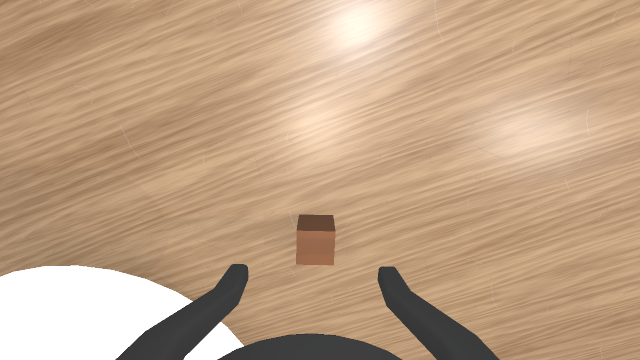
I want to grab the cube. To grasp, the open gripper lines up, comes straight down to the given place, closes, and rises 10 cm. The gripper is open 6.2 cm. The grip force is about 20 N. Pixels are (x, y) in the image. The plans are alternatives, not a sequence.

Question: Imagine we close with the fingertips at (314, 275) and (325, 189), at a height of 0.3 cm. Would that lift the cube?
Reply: Yes.

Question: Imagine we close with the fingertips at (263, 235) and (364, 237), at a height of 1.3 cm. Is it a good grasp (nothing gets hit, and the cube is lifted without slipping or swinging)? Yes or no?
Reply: Yes

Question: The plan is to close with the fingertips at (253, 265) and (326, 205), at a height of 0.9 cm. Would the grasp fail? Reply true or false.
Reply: true

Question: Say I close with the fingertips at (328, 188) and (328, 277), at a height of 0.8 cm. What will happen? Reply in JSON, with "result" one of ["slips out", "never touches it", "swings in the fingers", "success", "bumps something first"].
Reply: {"result": "success"}

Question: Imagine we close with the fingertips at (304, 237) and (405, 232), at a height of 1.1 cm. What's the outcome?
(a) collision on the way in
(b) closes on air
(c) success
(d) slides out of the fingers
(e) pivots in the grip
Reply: a

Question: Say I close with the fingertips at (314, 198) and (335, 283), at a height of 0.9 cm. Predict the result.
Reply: It's held firmly, and lifts cleanly.
